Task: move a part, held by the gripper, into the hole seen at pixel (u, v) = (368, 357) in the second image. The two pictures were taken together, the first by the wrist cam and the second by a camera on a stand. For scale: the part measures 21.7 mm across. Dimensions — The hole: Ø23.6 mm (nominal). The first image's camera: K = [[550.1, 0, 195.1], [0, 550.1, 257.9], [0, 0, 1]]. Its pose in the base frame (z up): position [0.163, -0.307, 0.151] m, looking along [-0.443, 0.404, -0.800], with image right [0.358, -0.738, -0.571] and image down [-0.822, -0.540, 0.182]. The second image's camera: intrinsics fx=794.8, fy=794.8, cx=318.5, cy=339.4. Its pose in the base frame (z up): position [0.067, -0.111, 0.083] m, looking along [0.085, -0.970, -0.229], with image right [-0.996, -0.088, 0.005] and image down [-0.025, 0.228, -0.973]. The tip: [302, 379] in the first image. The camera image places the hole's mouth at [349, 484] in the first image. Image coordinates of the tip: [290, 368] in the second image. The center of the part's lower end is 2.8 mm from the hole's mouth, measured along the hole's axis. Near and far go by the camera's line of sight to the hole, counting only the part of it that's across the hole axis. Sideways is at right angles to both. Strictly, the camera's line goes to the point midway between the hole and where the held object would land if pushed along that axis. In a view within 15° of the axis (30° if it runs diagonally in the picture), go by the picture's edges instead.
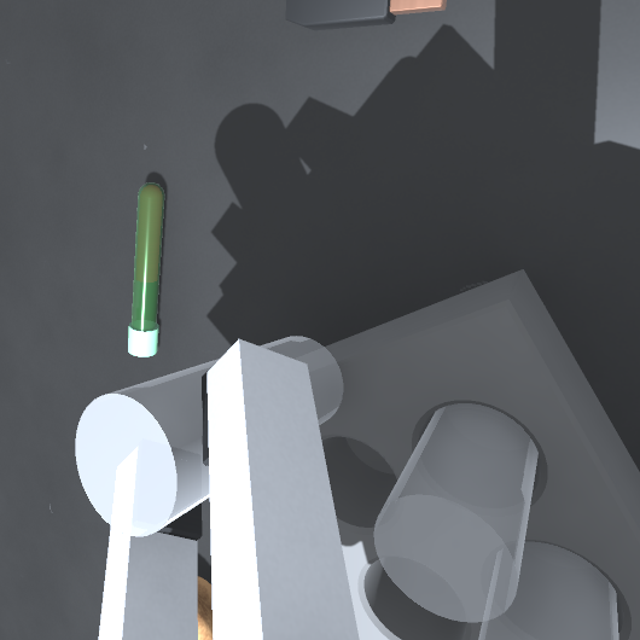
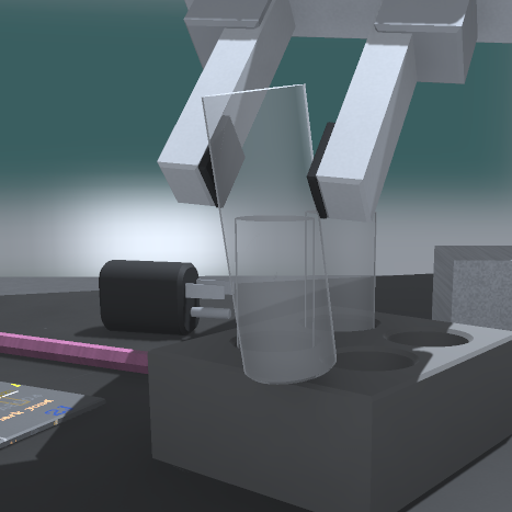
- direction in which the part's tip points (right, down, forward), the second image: [0.11, 0.94, 0.32]
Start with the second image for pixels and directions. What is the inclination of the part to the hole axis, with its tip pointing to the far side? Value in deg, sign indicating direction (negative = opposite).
6
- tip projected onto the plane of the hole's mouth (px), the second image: [291, 379]
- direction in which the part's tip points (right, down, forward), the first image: [0.60, -0.03, 0.80]
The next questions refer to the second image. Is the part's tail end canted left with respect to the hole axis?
yes
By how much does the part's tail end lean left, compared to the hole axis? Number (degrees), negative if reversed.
7
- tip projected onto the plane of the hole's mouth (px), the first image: [306, 375]
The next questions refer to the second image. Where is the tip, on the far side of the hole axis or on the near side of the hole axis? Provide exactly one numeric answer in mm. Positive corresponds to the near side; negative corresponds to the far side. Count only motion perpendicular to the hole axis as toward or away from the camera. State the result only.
21.0
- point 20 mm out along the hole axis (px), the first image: [317, 531]
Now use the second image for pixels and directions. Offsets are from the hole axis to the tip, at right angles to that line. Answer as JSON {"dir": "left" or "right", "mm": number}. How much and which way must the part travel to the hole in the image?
{"dir": "right", "mm": 19.1}
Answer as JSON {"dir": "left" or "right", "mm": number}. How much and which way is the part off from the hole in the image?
{"dir": "left", "mm": 19.1}
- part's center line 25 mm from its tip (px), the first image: [248, 405]
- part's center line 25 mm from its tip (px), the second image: [276, 263]
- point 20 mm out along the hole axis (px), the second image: [370, 281]
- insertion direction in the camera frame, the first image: [0.57, -0.18, 0.80]
